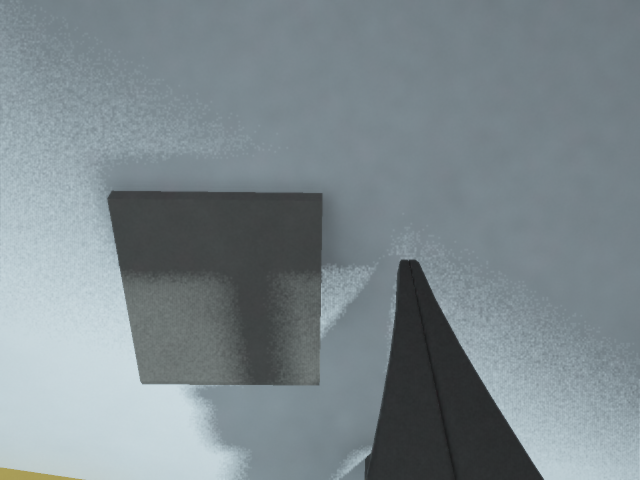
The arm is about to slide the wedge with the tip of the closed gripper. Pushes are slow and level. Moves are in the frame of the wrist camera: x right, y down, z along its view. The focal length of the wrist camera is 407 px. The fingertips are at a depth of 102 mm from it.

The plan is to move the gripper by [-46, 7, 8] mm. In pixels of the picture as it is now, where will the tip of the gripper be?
[231, 290]

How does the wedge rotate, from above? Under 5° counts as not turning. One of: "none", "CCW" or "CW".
CCW

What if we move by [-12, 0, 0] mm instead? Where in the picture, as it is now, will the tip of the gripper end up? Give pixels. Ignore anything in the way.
[359, 264]

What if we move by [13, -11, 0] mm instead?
[458, 219]

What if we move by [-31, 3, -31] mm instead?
[266, 290]
